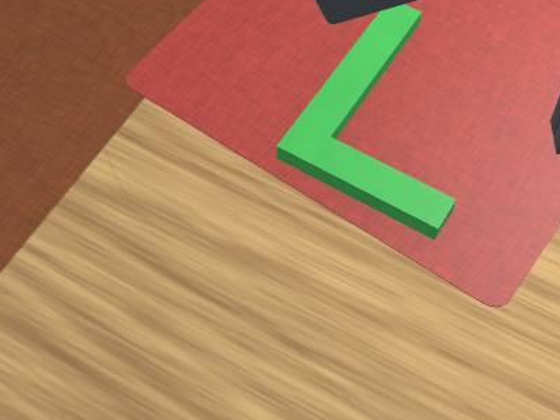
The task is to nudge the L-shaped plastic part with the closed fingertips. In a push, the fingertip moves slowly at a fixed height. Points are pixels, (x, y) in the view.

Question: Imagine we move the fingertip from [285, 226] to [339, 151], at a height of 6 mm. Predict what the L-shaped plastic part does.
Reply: It slides along with almost no turn.
